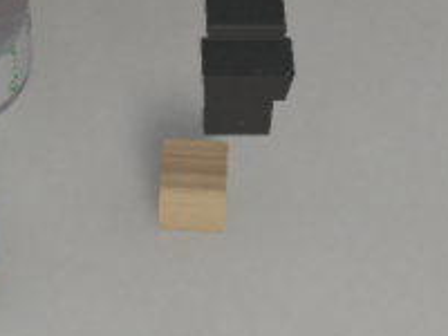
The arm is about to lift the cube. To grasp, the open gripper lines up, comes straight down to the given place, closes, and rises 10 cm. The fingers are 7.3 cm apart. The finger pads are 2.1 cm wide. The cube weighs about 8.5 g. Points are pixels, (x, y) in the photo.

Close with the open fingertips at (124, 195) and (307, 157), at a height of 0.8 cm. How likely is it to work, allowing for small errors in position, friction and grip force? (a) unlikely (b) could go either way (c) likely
c
